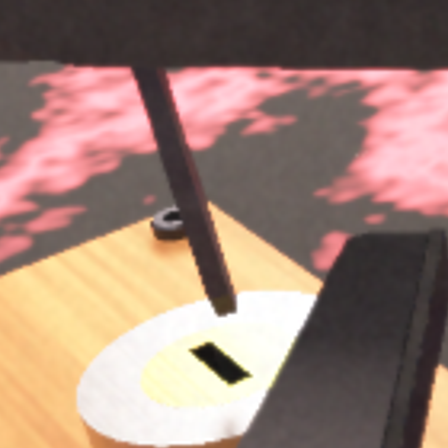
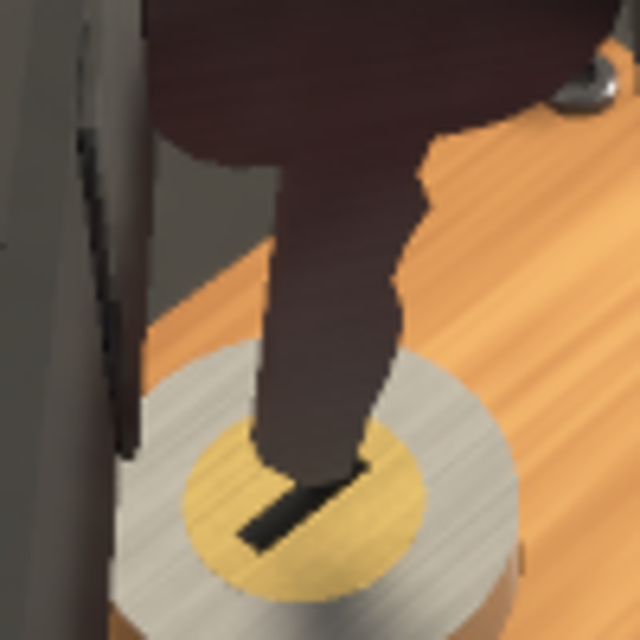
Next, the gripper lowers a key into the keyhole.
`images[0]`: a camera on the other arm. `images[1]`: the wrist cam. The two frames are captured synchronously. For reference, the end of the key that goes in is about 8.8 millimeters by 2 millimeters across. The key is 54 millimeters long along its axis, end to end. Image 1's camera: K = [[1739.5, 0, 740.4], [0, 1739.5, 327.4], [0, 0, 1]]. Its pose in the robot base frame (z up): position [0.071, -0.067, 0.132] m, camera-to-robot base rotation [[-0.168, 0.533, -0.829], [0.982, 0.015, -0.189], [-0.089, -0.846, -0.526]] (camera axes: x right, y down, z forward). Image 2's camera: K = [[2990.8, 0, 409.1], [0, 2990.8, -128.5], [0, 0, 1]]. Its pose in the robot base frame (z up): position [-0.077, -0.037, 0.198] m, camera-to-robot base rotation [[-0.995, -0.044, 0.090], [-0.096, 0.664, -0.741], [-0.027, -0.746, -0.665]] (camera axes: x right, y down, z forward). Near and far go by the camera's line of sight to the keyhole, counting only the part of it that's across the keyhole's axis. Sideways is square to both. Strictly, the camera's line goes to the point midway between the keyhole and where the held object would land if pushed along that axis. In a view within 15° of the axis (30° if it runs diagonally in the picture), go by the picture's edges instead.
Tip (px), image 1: (228, 311)
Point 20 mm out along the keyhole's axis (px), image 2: (286, 286)
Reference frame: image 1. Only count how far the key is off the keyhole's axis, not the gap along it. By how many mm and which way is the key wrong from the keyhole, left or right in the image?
2.0 mm right
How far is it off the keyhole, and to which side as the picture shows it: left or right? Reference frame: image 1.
2.0 mm to the right
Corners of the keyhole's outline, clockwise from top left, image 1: (186, 350), (210, 340), (254, 376), (229, 387)
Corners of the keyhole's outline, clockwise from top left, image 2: (233, 533), (345, 444), (372, 467), (261, 557)
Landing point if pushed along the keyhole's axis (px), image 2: (325, 521)
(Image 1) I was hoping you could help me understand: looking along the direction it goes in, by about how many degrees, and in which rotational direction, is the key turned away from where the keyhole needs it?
23° clockwise
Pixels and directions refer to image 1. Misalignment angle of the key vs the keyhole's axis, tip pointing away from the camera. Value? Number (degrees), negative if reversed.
-10
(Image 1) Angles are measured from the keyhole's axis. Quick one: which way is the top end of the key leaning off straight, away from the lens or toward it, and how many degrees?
Away from the lens, 10°
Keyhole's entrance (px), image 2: (303, 500)
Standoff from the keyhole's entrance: 4.9 mm
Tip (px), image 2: (321, 471)
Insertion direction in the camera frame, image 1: [0.09, 0.85, 0.53]
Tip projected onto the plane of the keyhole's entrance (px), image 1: (240, 355)
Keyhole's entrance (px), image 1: (220, 363)
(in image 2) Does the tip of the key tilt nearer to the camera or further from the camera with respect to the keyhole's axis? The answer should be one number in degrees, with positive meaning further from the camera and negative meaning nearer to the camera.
-5
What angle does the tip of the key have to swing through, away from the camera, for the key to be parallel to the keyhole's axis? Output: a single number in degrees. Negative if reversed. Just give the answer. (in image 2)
5
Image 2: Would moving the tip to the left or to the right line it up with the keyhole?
Left
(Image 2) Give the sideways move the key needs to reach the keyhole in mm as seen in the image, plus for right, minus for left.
-1.2 mm
